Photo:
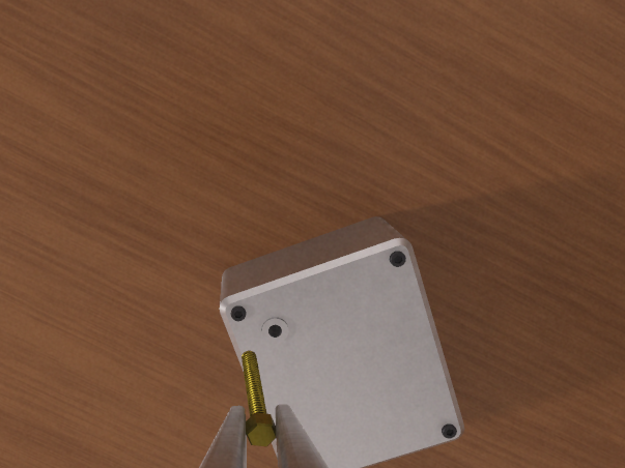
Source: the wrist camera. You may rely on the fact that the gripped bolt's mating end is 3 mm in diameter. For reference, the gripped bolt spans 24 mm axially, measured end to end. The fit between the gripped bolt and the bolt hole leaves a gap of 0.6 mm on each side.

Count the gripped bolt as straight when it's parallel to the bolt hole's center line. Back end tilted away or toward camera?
away
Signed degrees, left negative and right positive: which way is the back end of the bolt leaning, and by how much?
+3°
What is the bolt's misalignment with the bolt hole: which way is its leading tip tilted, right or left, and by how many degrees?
Left, 3 degrees
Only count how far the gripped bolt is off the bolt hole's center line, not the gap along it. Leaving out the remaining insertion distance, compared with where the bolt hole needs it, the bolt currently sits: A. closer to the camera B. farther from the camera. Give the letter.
A
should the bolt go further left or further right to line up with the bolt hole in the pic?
further right
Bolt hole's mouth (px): (275, 331)
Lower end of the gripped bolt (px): (248, 356)
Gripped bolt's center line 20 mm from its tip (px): (259, 420)
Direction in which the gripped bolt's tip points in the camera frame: [-0.06, -0.46, 0.89]
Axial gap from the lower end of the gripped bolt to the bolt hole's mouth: 67.0 mm
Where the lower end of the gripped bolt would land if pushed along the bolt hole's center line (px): (244, 266)
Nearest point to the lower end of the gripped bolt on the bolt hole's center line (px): (293, 447)
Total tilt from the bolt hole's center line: 10°
